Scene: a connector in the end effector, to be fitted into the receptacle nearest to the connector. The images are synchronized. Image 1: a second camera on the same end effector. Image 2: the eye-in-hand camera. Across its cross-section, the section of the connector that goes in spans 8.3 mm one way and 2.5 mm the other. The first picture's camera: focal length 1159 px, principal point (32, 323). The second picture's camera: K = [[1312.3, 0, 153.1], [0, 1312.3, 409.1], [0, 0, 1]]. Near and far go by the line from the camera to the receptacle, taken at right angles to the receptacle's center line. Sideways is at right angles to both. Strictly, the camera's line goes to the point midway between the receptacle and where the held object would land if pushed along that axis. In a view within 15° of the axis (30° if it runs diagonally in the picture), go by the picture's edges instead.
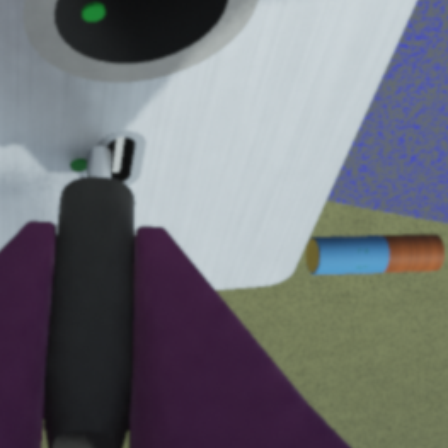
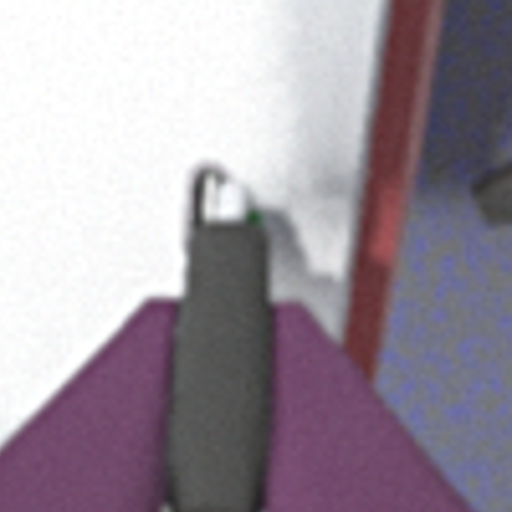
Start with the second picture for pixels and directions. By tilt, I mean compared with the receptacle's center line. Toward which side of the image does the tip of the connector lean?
Left
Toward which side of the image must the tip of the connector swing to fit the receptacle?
Right
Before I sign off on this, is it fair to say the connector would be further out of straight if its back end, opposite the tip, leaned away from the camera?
Yes
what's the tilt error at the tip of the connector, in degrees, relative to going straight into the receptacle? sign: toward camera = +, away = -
+13°
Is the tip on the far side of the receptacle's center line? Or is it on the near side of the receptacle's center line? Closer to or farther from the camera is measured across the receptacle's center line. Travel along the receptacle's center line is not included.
Near side
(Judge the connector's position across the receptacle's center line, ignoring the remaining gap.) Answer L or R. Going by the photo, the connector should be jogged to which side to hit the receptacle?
L
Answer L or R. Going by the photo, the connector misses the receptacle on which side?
R
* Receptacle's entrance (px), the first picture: (119, 160)
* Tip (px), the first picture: (98, 175)
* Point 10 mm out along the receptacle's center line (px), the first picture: (131, 241)
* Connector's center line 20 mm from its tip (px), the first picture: (91, 308)
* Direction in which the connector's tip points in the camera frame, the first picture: [0.07, -0.72, 0.69]
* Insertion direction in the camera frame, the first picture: [-0.10, -0.90, 0.43]
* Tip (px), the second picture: (229, 217)
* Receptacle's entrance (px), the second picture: (207, 213)
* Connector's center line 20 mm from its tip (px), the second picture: (222, 368)
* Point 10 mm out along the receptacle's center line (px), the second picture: (185, 251)
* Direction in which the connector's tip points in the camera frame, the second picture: [0.07, -0.72, 0.69]
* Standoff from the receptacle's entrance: 1.4 mm
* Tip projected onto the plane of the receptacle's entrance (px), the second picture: (232, 212)
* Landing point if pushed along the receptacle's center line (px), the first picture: (96, 164)
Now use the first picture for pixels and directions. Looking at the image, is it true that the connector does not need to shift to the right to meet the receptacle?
No
